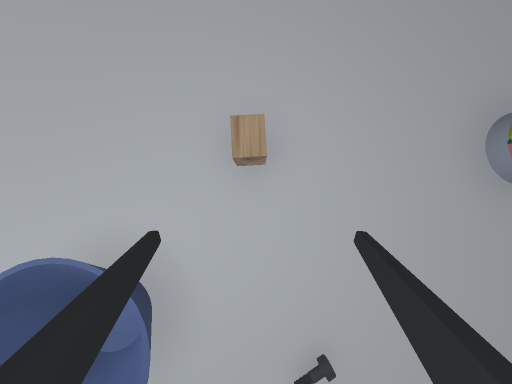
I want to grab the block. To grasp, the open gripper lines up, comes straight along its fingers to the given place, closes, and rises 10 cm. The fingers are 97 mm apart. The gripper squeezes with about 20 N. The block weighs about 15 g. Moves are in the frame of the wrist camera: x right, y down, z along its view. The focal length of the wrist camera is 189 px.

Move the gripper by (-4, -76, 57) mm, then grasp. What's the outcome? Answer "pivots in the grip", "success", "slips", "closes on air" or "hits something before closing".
success
